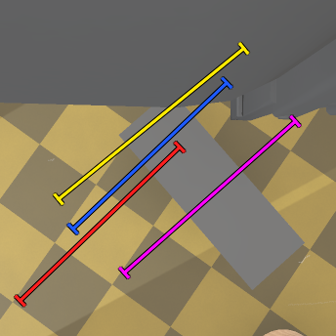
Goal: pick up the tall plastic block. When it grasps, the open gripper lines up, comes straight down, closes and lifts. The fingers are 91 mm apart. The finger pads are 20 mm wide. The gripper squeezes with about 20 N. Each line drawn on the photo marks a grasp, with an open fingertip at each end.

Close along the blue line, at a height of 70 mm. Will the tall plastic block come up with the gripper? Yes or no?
Yes
